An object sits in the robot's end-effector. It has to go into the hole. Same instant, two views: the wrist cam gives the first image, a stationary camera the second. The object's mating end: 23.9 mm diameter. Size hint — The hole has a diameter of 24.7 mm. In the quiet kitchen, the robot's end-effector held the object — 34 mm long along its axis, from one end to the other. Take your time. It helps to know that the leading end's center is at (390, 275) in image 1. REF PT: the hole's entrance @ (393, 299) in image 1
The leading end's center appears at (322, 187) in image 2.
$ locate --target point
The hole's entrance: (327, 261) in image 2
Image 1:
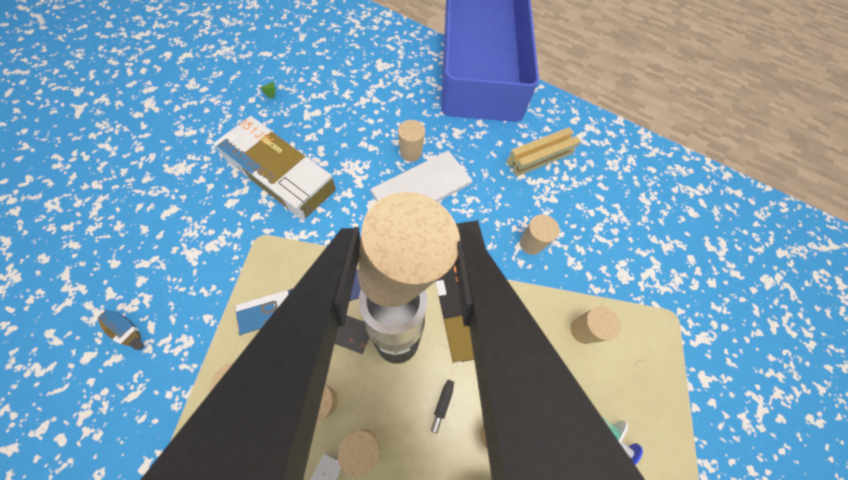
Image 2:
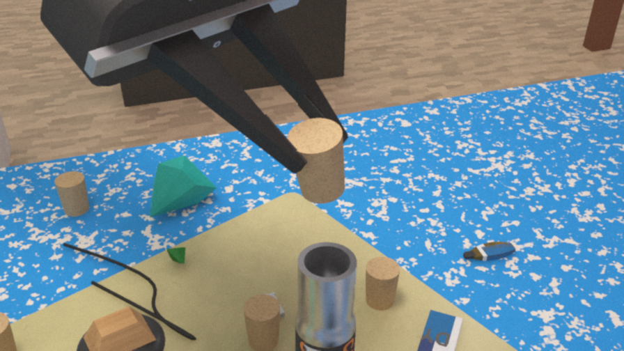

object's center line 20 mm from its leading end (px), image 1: (402, 254)
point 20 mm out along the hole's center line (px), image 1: (392, 287)
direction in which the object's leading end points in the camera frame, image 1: [-0.25, 0.39, 0.89]
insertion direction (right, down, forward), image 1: [-0.05, 0.41, 0.91]
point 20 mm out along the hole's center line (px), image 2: (328, 231)
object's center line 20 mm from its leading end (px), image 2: (318, 157)
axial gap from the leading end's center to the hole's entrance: 46 mm
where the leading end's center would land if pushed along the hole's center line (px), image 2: (321, 258)
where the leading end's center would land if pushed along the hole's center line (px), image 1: (393, 307)
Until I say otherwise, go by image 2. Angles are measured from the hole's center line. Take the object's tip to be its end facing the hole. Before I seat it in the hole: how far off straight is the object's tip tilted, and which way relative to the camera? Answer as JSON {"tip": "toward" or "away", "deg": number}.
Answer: {"tip": "away", "deg": 9}
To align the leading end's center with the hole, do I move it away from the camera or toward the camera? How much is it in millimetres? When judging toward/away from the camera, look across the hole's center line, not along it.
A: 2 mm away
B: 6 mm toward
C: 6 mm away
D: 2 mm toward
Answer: D
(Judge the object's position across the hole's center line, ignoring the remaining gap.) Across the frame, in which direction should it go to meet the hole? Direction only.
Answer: right
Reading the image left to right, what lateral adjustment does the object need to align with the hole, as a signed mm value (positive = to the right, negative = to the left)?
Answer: +3 mm
